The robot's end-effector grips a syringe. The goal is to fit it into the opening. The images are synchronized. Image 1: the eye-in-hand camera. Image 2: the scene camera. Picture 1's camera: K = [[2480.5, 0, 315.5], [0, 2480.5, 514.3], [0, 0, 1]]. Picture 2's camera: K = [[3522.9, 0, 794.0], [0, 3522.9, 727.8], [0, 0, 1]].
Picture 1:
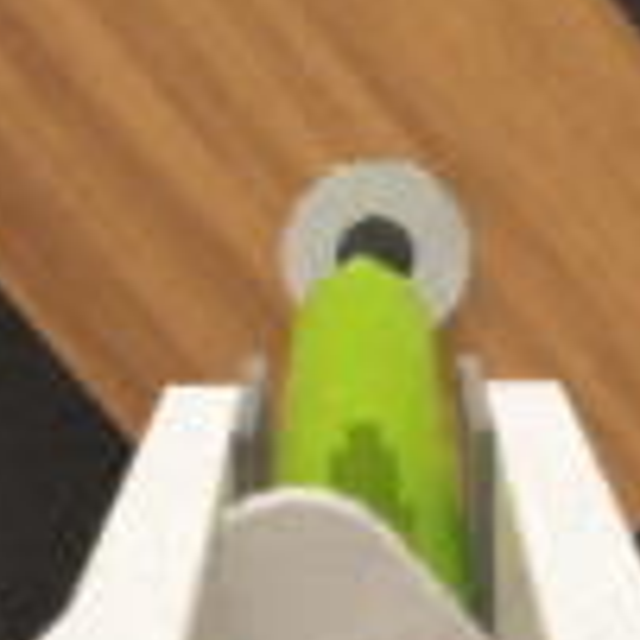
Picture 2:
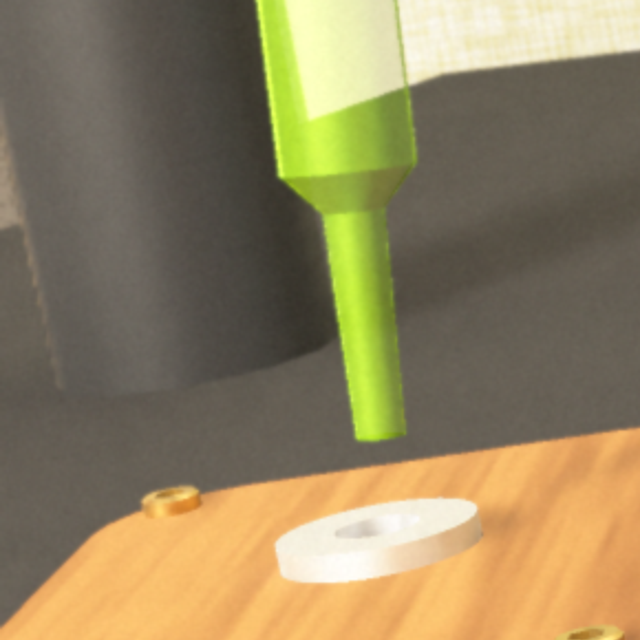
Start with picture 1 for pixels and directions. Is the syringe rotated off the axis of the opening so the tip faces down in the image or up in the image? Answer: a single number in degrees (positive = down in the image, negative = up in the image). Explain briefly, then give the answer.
Tip at x=361, y=279
50 mm back along its center line: x=363, y=445
If it were straight, that would be at x=359, y=362
The difference has a component of 83.6 px down in the image
At about 16.86 px/mm, that's 83.6 / 16.86 = 5.0 mm
Its tail end leans asin(5.0 / 50) = 6° that way, so its tip points up in the image
Answer: -6

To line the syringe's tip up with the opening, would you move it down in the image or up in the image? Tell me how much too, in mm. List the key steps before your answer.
Tip at x=361, y=279, opening at x=375, y=256
Gap along the axis ≈ 6.6 mm
Pushed straight in, it lands at x=362, y=271
Its miss has a component of 15.5 px down in the image
Scale that way ≈ 12.38 px/mm
Offset = 15.5 / 12.38 = 1.3 mm
Answer: Up, 1.3 mm

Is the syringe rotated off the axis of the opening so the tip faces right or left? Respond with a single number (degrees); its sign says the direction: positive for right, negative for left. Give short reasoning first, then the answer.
Tip at x=361, y=279
50 mm back along its center line: x=363, y=445
If it were straight, that would be at x=359, y=362
The difference has a component of 4.7 px right
At about 17.03 px/mm, that's 4.7 / 17.03 = 0.3 mm
Its tail end leans asin(0.3 / 50) = 0° that way
Answer: 0
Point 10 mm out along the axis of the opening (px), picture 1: x=375, y=267
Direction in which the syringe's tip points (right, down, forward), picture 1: [0.02, -0.29, 0.96]
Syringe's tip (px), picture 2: x=381, y=436
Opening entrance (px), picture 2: x=376, y=526
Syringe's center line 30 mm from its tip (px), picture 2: x=330, y=21
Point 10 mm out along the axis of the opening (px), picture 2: x=349, y=394
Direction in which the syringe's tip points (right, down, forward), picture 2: [0.10, 0.97, 0.22]
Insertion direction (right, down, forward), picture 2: [0.16, 0.94, 0.29]
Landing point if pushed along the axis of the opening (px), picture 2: x=398, y=522

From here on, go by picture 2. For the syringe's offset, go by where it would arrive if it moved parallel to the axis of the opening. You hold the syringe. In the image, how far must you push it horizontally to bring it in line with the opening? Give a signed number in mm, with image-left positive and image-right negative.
+1.7 mm

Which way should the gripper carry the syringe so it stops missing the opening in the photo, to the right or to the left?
It should carry it to the left.

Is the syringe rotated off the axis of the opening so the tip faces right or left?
Left

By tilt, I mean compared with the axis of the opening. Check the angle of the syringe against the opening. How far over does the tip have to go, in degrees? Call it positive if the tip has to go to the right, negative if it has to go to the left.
+4°
